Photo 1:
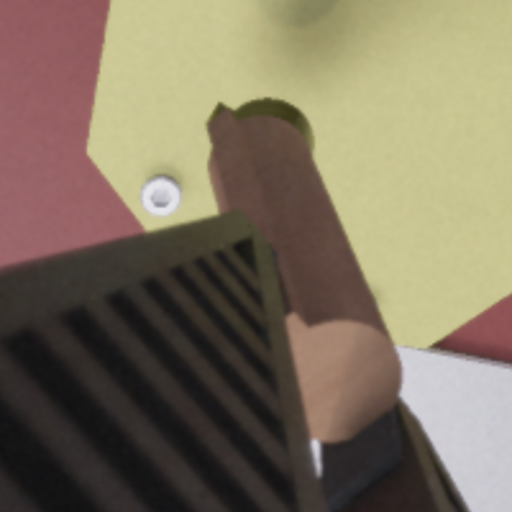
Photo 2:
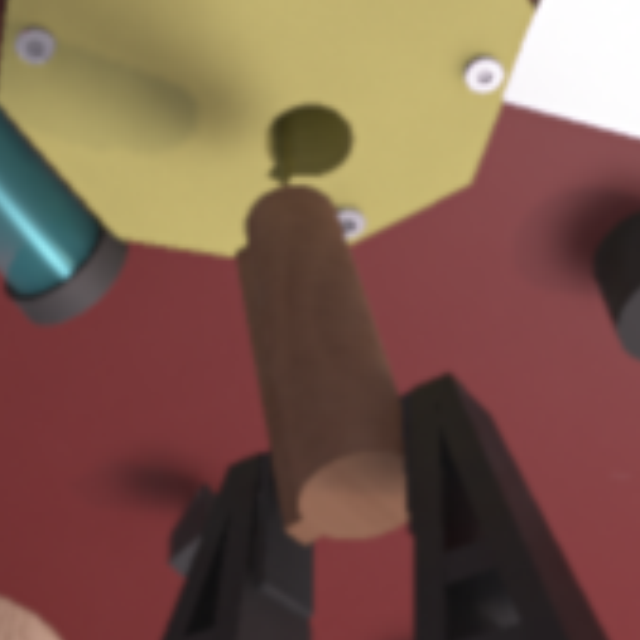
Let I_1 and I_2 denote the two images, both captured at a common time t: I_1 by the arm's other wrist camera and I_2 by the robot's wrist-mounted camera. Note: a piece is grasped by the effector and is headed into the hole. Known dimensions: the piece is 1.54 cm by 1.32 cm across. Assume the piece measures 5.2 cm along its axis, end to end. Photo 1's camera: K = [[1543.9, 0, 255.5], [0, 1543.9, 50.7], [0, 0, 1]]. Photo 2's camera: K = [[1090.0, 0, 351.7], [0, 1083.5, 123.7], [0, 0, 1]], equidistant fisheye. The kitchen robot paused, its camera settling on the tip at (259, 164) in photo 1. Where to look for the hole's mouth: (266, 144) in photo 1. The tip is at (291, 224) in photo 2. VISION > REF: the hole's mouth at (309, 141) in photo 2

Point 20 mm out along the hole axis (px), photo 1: (276, 194)
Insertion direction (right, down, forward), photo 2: [-0.09, -0.53, 0.84]
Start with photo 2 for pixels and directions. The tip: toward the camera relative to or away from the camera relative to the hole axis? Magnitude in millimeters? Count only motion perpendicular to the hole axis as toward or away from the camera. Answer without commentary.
Away, 1.6 mm
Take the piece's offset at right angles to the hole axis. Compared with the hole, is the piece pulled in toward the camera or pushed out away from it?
Pushed out
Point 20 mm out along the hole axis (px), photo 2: (318, 220)
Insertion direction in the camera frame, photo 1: [-0.06, -0.26, 0.97]
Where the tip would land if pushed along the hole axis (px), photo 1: (251, 121)
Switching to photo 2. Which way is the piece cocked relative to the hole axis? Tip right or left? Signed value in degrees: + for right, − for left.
-6
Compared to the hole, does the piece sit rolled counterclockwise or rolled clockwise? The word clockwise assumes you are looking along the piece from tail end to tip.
Clockwise
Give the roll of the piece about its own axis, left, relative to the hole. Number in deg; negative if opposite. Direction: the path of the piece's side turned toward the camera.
-18
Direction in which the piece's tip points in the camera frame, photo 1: [-0.14, -0.34, 0.93]
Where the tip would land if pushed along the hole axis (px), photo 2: (286, 152)
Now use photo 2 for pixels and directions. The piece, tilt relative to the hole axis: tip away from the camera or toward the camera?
Away
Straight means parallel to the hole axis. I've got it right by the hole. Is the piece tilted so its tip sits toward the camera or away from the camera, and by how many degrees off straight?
Tip away from the camera, 4°
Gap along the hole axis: 18.2 mm
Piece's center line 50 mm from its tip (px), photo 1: (332, 373)
